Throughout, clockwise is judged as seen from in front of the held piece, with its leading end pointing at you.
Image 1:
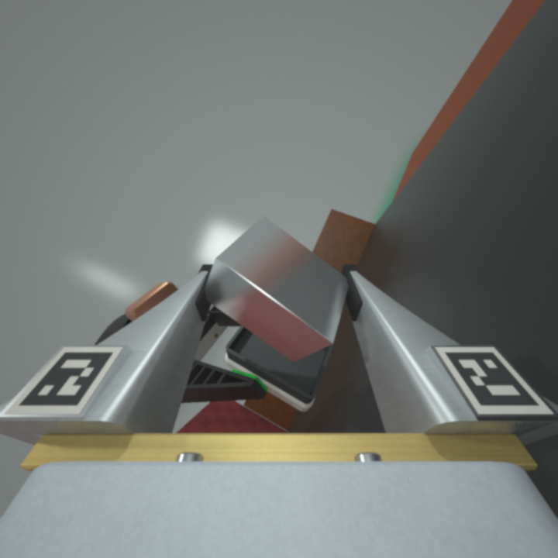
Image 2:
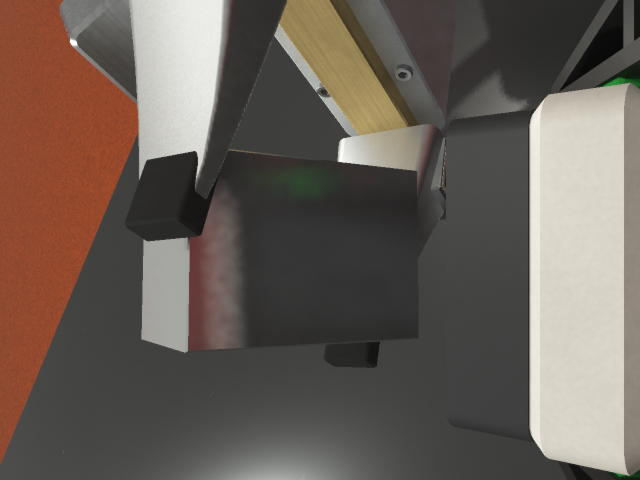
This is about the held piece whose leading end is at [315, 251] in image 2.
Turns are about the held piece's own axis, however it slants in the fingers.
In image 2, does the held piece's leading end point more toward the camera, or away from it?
Toward

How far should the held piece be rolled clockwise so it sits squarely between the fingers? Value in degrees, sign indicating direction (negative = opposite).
27
